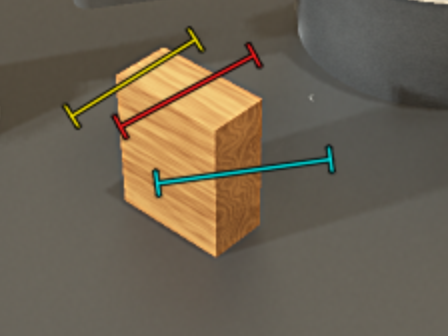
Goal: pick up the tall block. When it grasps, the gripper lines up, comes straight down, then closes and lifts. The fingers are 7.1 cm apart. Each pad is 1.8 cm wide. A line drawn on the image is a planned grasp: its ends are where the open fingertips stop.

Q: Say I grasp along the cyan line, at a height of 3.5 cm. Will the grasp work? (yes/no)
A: no
